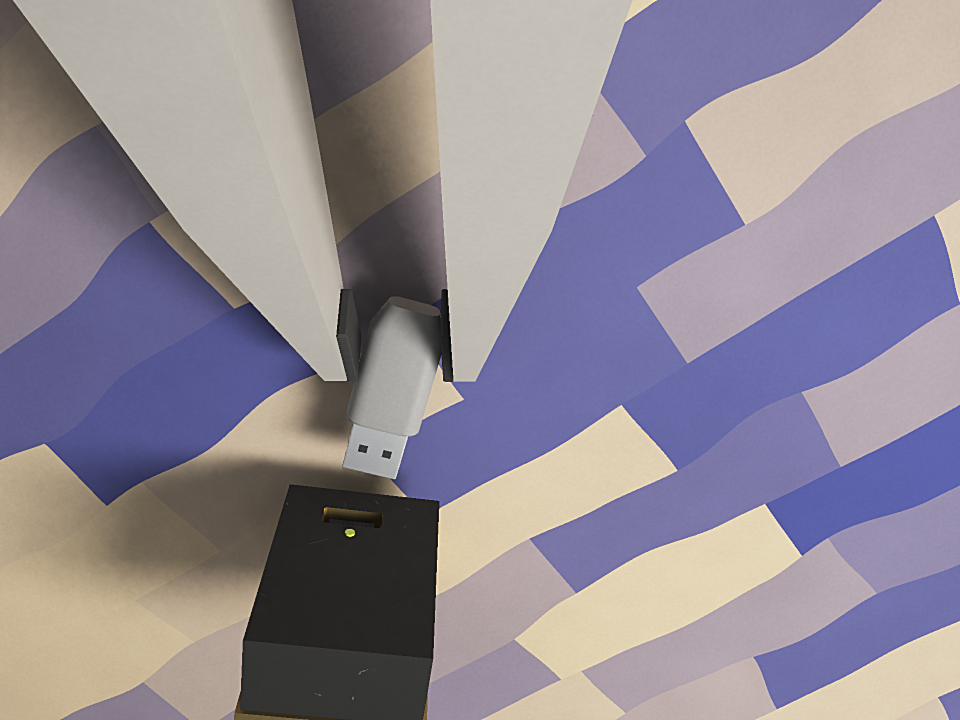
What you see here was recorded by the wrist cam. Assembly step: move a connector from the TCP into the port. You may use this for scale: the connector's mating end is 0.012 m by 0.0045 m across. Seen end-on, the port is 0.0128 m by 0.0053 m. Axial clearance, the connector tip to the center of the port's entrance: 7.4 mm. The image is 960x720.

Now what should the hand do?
Swing the connector's rear end 8.1° to the left and 4.4° nearer to the camera, pivoting on its tip. Move the connector 2.5 mm to the left and 8.2 mm nearer to the camera. Then push it straight in.
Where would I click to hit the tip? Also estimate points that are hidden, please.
(369, 468)
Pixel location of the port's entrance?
(352, 517)
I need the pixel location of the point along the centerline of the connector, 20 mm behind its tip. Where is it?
(391, 388)
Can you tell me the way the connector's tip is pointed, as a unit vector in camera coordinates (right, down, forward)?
[-0.28, 0.89, 0.35]
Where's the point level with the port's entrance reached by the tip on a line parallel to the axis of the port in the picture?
(366, 496)
